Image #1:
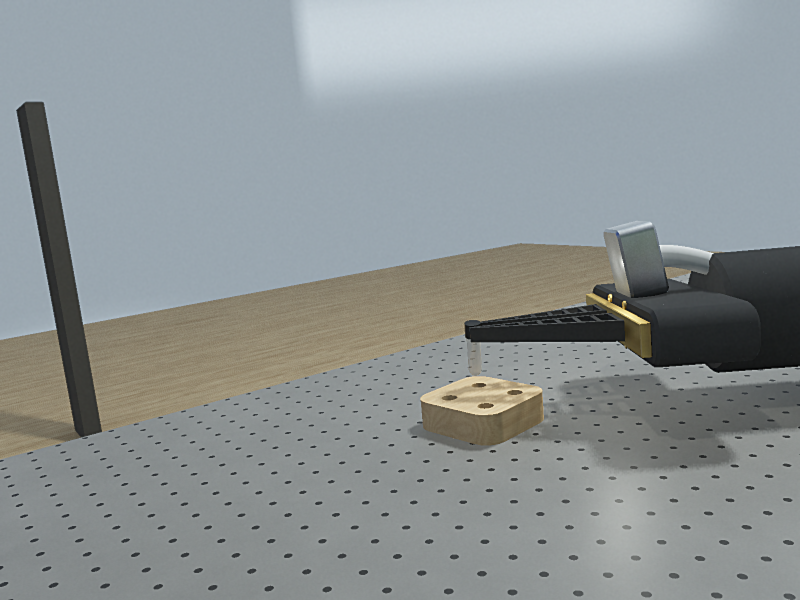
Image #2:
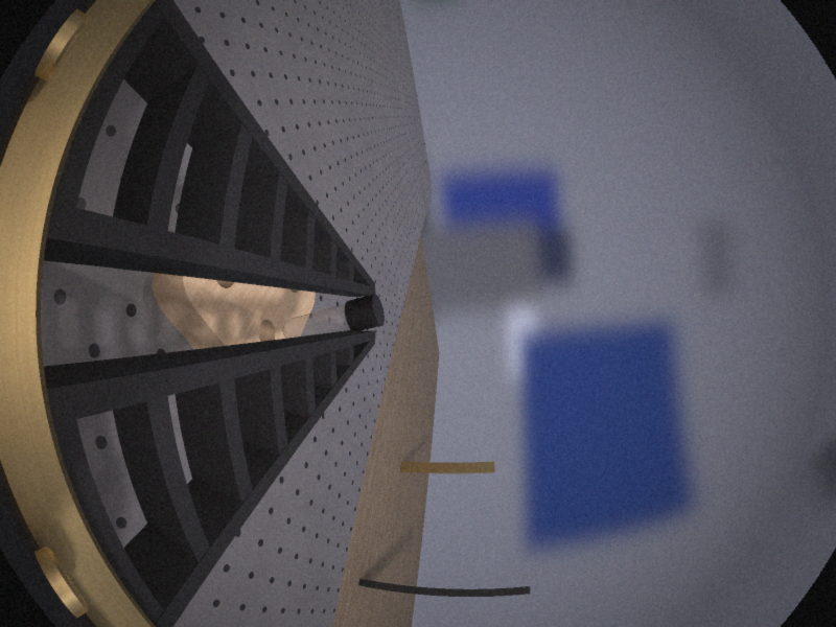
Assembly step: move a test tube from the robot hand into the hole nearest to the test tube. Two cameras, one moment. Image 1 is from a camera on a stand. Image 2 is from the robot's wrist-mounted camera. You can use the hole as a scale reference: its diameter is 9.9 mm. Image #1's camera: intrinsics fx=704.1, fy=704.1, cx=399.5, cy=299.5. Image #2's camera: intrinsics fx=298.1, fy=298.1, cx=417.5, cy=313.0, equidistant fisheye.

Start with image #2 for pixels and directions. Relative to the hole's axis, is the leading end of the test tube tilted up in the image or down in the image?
down

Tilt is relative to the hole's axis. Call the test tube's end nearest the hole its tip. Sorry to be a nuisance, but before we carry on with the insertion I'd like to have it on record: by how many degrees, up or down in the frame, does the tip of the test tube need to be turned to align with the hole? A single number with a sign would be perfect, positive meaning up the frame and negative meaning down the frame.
+9°

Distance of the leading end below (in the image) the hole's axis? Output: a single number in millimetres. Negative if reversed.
-0.1

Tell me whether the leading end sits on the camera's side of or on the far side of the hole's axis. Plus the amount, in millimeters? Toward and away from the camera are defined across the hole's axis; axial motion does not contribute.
far side, 1.6 mm

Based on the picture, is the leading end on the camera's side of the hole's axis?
no

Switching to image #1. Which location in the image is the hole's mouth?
(478, 385)

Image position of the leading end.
(475, 374)

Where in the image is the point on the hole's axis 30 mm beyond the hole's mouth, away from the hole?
(475, 340)

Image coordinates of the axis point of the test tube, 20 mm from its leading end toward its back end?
(473, 346)

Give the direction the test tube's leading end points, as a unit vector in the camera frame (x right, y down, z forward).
[0.09, 0.94, 0.34]

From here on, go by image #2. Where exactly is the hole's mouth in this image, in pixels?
(267, 333)

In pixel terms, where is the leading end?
(285, 332)

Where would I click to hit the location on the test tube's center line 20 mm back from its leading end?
(332, 320)

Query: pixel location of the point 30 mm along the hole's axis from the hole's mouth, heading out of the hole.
(339, 330)

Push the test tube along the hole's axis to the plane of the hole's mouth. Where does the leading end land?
(269, 332)

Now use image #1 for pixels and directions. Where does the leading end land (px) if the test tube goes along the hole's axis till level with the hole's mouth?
(476, 385)
